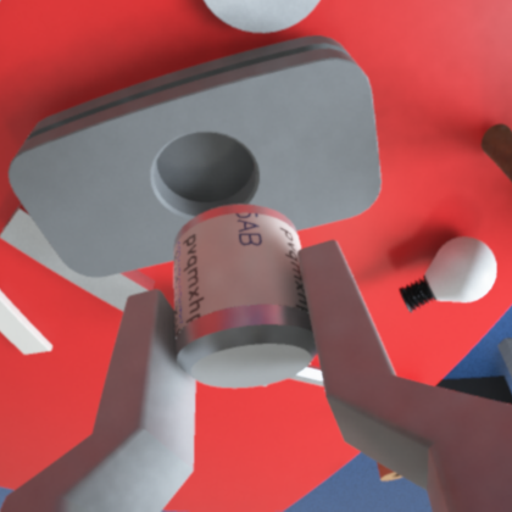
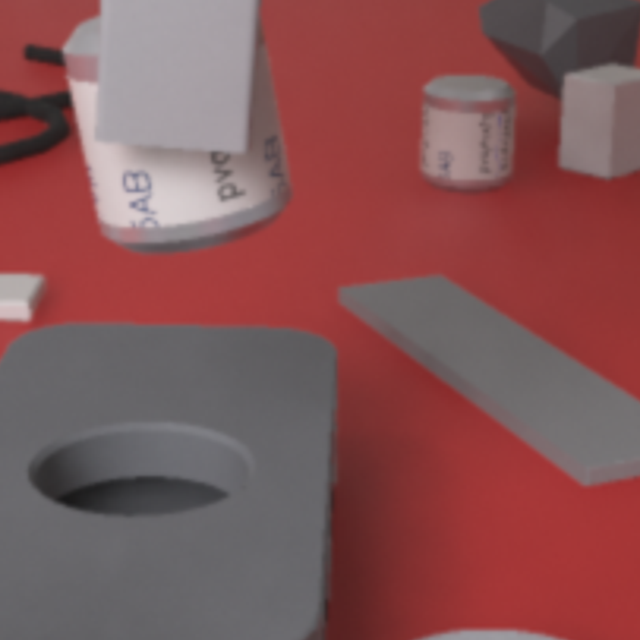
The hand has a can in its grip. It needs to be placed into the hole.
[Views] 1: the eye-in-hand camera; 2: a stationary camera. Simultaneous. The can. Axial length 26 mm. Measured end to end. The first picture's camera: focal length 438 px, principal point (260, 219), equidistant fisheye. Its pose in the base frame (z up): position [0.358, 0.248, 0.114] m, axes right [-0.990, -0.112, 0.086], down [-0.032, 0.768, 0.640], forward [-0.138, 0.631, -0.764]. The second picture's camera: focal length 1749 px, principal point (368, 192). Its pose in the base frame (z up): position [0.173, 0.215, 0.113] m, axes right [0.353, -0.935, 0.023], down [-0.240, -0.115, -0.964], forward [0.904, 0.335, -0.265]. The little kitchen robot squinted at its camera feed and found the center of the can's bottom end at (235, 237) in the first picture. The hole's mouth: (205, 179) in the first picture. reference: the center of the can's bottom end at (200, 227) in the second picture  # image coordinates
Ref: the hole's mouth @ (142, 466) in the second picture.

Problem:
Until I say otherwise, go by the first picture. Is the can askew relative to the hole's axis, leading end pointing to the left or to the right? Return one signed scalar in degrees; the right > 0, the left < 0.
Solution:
-3
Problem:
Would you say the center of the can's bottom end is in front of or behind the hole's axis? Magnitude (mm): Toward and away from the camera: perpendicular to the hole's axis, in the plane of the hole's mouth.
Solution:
10.7 mm in front
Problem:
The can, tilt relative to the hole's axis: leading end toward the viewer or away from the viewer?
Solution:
toward
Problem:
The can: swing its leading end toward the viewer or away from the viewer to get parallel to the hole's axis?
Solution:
away
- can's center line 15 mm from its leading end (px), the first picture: (243, 309)
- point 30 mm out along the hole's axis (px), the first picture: (203, 260)
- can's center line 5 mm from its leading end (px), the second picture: (192, 186)
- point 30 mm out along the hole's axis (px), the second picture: (139, 241)
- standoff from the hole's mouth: 34.8 mm
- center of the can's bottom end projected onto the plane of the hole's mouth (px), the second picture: (201, 499)
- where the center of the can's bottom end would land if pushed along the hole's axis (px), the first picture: (229, 143)
